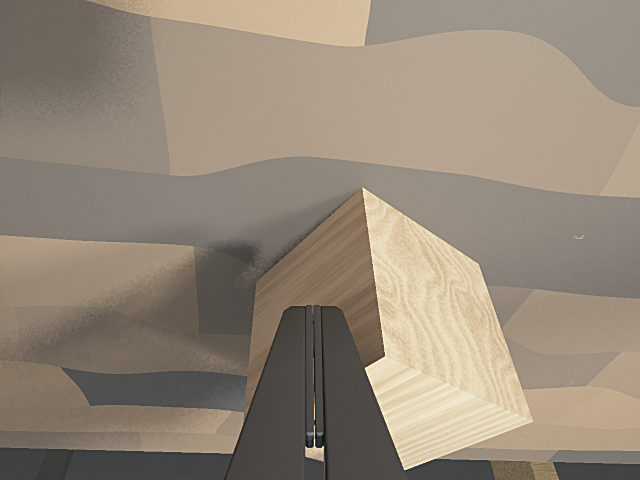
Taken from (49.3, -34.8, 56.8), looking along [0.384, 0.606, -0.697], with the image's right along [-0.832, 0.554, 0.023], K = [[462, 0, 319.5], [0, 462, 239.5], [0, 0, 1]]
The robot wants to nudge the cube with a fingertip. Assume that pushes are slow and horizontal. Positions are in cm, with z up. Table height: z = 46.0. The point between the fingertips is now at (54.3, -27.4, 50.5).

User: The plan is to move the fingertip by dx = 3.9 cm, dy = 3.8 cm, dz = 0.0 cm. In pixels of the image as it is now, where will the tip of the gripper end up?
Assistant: (277, 412)

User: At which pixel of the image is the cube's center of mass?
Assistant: (374, 341)

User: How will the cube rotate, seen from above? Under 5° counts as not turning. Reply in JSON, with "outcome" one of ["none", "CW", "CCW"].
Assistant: {"outcome": "CCW"}

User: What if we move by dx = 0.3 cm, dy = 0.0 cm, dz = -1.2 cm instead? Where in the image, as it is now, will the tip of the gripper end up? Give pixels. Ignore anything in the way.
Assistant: (303, 276)

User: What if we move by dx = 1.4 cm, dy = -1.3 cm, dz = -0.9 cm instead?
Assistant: (236, 276)

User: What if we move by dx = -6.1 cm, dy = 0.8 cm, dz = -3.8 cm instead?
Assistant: (528, 121)

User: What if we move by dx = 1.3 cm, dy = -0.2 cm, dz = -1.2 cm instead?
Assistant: (268, 287)

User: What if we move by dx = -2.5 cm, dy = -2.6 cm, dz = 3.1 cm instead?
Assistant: (358, 351)

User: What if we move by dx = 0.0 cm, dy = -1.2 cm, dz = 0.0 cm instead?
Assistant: (283, 287)

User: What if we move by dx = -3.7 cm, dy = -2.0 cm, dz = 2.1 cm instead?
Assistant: (443, 283)
